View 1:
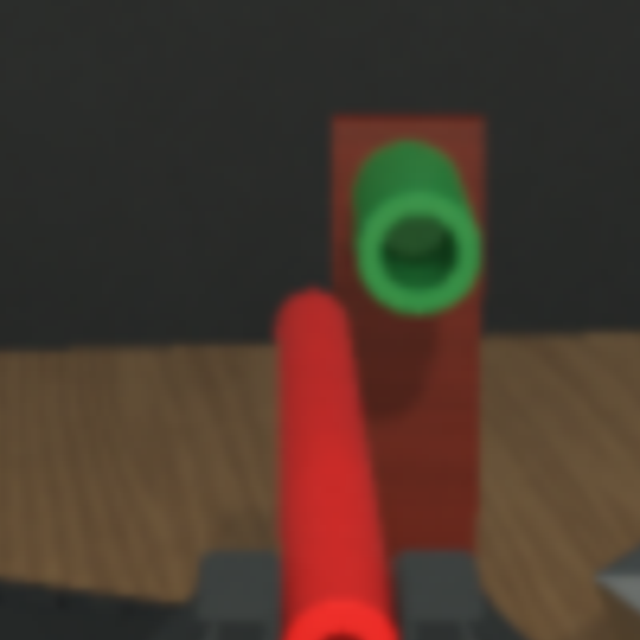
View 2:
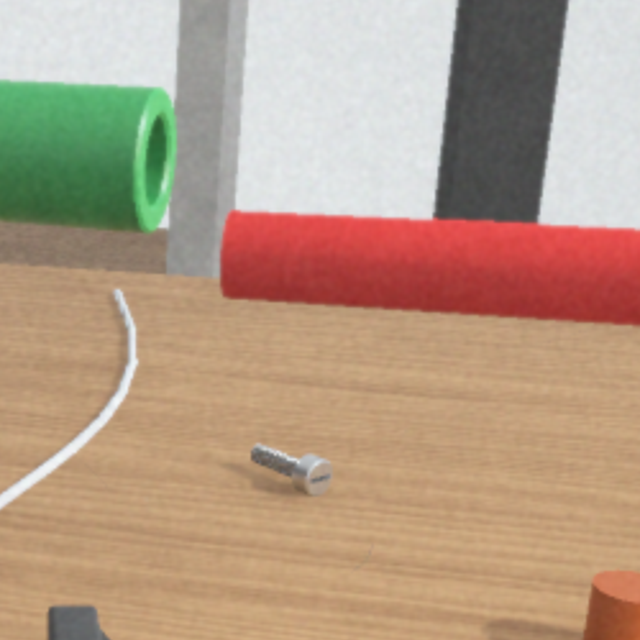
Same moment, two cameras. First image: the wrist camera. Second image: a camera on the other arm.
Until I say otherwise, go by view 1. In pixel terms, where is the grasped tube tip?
(312, 327)
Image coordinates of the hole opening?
(419, 254)
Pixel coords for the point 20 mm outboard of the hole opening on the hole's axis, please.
(426, 289)
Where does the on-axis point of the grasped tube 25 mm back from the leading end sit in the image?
(316, 373)
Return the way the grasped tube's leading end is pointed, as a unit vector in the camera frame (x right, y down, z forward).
[-0.02, -0.18, 0.98]
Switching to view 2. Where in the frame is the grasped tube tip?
(229, 254)
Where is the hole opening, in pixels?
(158, 161)
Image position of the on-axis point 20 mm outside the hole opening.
(342, 173)
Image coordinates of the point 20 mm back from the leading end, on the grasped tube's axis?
(436, 266)
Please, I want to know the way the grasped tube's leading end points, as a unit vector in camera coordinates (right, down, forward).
[-0.94, -0.10, 0.33]
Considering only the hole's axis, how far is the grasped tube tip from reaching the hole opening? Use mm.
11.5 mm
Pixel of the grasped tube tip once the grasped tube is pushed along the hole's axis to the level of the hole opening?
(119, 244)
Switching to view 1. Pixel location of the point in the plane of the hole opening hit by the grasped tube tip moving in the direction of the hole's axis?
(312, 306)
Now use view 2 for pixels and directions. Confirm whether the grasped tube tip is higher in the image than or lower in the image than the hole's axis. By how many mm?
9.1 mm lower
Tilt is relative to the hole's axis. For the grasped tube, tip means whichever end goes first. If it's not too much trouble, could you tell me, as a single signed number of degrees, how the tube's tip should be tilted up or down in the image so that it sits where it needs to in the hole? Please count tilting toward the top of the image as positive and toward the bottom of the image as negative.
+2°
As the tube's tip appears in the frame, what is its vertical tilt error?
Tip tilted down
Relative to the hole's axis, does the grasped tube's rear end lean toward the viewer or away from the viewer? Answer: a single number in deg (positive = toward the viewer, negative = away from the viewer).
-1
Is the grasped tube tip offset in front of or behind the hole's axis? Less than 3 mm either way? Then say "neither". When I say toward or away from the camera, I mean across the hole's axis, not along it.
In front
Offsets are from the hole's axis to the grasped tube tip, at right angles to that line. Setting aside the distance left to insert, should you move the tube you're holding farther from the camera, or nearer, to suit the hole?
Farther
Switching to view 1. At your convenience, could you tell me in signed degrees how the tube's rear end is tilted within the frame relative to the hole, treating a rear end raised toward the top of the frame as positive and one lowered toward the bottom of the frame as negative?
+2°
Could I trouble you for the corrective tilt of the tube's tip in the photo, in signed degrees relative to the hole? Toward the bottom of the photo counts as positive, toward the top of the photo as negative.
-2°
